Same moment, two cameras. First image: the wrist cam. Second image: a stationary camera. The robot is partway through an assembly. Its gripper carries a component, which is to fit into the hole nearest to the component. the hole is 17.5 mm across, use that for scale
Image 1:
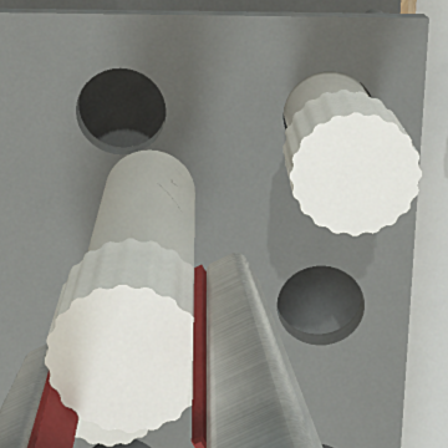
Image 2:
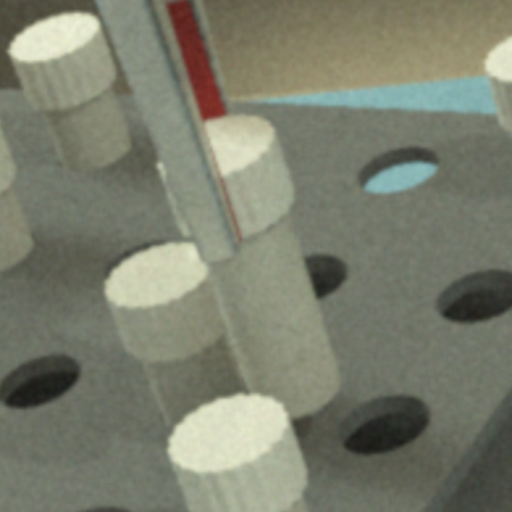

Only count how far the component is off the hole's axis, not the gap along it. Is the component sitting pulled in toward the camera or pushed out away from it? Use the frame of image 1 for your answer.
Pushed out away from the camera, 10 mm.
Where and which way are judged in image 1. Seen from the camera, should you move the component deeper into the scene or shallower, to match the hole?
Shallower
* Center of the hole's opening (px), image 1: (120, 111)
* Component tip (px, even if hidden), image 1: (150, 190)
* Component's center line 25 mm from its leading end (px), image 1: (141, 255)
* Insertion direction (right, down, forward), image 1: [0.04, -0.20, 0.98]
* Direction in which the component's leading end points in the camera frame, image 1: [0.04, -0.20, 0.98]
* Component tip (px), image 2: (298, 394)
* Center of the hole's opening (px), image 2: (383, 424)
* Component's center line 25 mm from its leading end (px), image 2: (260, 280)
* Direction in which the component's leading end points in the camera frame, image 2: [0.25, 0.80, 0.54]
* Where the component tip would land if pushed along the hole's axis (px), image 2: (312, 438)
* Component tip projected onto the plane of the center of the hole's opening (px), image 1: (153, 169)
